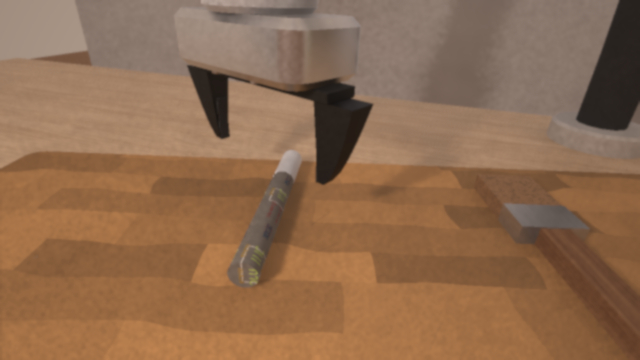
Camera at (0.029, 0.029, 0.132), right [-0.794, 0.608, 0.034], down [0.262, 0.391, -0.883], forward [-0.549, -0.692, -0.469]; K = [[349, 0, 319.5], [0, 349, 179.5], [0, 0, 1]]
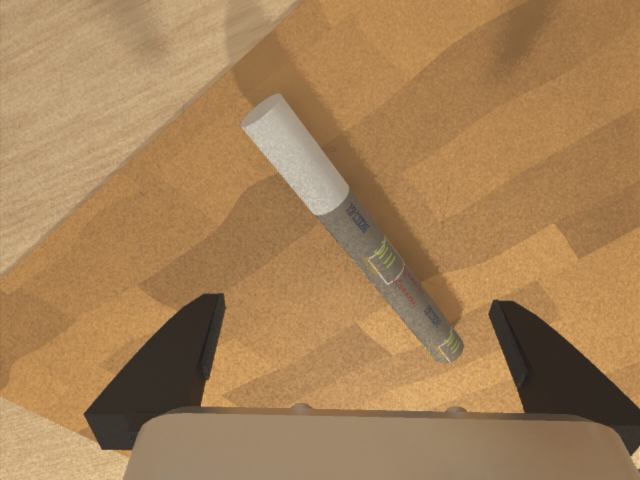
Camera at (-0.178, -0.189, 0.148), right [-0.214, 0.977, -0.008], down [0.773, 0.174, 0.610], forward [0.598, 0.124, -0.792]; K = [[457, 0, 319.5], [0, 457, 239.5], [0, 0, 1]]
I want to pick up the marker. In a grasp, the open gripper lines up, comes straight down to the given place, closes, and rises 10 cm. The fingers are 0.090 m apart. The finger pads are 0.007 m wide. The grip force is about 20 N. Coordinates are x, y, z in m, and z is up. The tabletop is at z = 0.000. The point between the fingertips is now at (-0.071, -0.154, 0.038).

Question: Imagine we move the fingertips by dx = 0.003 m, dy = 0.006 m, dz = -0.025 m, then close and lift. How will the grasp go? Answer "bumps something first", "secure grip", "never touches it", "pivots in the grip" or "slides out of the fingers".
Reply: slides out of the fingers

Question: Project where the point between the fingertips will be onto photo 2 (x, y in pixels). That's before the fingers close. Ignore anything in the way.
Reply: (367, 264)

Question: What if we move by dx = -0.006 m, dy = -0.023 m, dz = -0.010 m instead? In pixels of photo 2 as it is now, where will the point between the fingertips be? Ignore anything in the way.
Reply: (295, 259)

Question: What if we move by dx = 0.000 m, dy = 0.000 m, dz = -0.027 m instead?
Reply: (353, 252)

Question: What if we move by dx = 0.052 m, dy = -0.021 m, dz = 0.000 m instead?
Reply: (274, 384)

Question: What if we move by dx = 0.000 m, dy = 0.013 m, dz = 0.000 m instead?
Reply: (395, 309)

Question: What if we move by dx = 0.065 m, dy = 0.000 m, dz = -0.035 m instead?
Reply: (318, 344)

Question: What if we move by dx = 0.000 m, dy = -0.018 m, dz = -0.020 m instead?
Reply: (307, 256)

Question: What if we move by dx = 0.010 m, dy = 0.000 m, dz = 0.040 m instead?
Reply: (356, 428)

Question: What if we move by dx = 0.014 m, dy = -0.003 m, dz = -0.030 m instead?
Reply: (337, 273)
